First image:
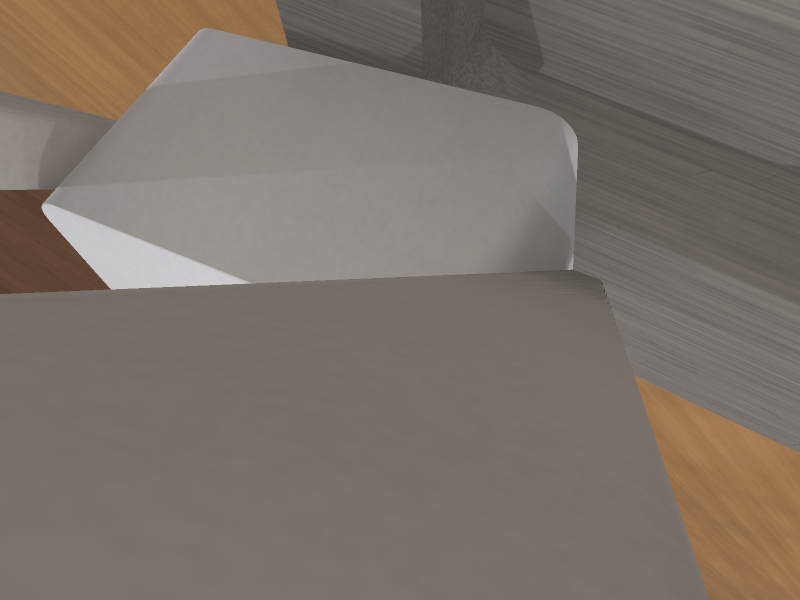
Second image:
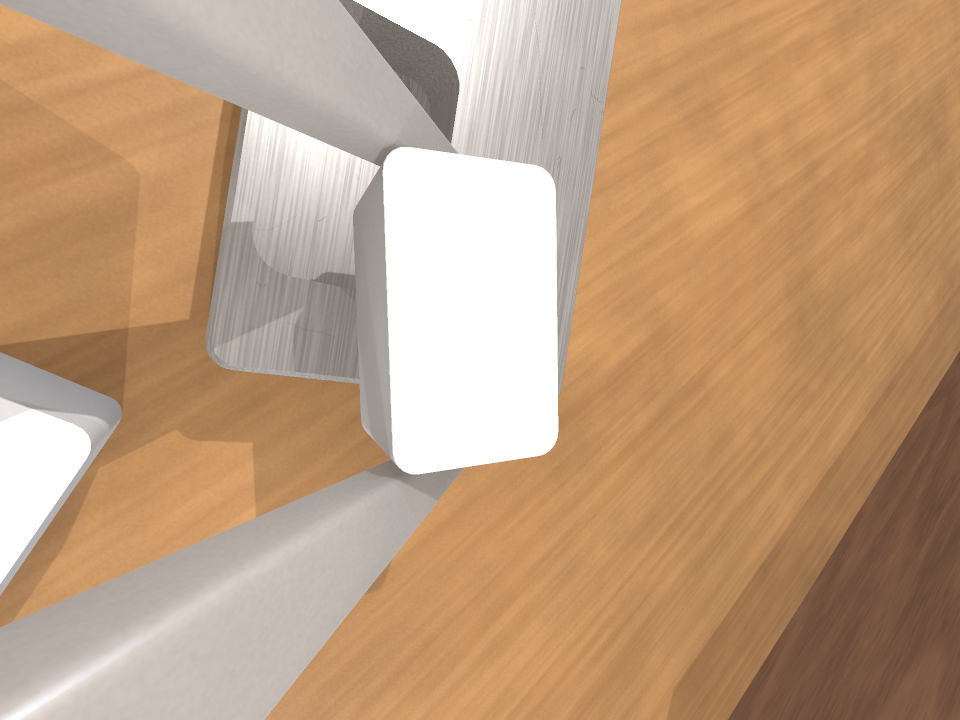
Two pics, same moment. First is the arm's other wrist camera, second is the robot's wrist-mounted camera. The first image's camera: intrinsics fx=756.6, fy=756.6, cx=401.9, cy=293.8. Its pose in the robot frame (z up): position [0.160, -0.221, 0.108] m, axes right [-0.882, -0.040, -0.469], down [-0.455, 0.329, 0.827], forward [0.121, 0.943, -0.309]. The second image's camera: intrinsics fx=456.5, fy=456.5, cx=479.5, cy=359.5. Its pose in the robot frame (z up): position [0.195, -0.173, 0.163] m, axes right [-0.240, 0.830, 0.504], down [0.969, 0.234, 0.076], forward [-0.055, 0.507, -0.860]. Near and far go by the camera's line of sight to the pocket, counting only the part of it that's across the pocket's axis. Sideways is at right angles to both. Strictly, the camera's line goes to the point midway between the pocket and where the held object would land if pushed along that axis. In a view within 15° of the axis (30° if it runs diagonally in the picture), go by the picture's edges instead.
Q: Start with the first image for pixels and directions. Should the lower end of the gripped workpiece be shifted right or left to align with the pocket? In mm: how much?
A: right, 30.6 mm
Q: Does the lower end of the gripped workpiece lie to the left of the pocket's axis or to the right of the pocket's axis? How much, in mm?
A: left, 30.6 mm
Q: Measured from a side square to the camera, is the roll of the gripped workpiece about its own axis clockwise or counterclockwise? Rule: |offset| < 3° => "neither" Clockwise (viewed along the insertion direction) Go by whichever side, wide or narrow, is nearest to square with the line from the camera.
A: counterclockwise
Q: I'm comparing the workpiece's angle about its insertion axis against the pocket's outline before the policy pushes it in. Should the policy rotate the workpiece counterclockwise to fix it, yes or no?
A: No.
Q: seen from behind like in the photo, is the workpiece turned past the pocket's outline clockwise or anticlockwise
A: anticlockwise
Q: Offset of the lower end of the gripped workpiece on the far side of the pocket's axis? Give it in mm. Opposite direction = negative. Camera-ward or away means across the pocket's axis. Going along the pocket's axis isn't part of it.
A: +24.9
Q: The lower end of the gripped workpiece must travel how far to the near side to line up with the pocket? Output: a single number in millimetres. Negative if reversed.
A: +24.9
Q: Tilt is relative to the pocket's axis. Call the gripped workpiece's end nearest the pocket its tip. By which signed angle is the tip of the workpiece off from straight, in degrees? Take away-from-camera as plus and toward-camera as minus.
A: +7°
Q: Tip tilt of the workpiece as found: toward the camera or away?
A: As found, the tip is tilted 7° away from the camera.
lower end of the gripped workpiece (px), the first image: [385, 157]
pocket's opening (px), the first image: [683, 152]
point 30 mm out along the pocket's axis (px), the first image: [569, 401]
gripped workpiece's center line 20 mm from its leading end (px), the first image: [309, 270]
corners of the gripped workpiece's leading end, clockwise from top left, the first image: [187, 21], [579, 116], [572, 284], [264, 183]
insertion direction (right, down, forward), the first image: [0.47, -0.83, 0.31]
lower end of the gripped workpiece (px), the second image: [426, 319]
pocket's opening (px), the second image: [366, 153]
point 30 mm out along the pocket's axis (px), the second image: [417, 97]
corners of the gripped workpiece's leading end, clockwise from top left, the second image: [352, 196], [485, 209], [490, 423], [361, 438]
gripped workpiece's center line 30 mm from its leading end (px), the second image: [476, 314]
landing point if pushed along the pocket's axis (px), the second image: [418, 319]
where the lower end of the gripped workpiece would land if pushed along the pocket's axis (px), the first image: [401, 131]
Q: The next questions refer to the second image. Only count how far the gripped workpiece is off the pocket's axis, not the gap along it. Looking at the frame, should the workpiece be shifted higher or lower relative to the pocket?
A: Higher
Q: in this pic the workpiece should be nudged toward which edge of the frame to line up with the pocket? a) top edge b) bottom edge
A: a
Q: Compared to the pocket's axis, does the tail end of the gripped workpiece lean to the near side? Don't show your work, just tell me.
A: yes
